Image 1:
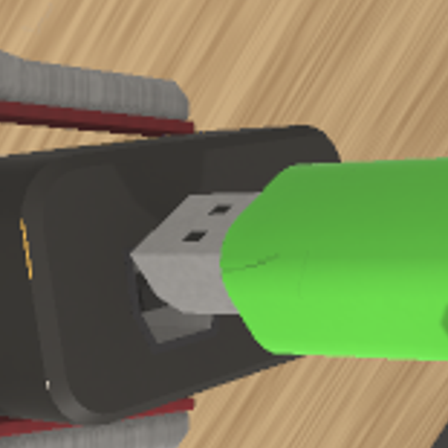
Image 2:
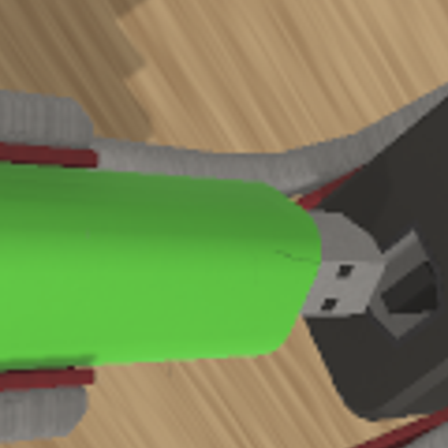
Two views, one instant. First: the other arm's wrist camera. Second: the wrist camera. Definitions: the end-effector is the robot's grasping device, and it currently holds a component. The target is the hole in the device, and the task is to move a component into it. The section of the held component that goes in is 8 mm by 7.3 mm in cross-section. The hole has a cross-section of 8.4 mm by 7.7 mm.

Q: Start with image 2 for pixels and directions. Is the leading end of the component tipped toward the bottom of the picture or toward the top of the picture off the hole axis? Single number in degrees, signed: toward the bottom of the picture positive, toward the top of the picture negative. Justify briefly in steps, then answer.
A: Leading end at (350, 268)
30 mm back along its center line: (102, 266)
If it were straight, that would be at (94, 274)
The difference has a component of 7.2 px toward the top of the picture
At about 12.72 px/mm, that's 7.2 / 12.72 = 0.6 mm
Its tail end leans asin(0.6 / 30) = 1° that way, so its leading end points toward the bottom of the picture
Answer: 1
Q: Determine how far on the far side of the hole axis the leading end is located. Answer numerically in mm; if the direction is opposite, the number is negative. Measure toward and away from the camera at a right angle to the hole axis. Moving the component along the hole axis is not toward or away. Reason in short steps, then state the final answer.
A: Image 2: leading end at (350, 268), hole at (401, 287)
Image 1: leading end at (180, 258), hole at (178, 292)
Let g be the gap along the axis, d the offset away from image 2's camera, and s the offset downward in image 2
s ≈ -2.0 mm
In image 2 it looks 4.7 mm out along the axis: 0.64 g + 0.77 d + 0.01 s = 4.7
In image 1 it looks 0.0 mm out along the axis: 0.65 g - 0.73 d - 0.22 s = 0.0
Solving: g = 3.2 mm, d = 3.5 mm
Answer: 3.5
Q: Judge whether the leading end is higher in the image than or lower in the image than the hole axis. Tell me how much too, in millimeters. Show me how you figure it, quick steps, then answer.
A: Leading end at (350, 268), hole at (401, 287)
Gap along the axis ≈ 3.2 mm
Pushed straight in, it lands at (372, 268)
Its miss has a component of 20.7 px toward the top of the picture
Scale that way ≈ 10.46 px/mm
Offset = 20.7 / 10.46 = 2.0 mm
Answer: 2.0 mm higher
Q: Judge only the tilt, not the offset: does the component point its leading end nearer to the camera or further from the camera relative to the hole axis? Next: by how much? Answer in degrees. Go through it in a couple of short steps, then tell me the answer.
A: If it were straight, the component would be seen about 41° from end-on
It's seen about 40° from end-on
Its tail end leans 41 - 40 = 1° nearer to the camera, so its leading end points further from the camera
Answer: 1 degree further
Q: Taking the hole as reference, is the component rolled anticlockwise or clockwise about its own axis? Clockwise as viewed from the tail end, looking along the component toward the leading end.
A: anticlockwise
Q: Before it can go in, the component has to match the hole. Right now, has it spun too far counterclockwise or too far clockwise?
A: counterclockwise
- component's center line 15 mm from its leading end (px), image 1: (315, 258)
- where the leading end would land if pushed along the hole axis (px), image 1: (154, 258)
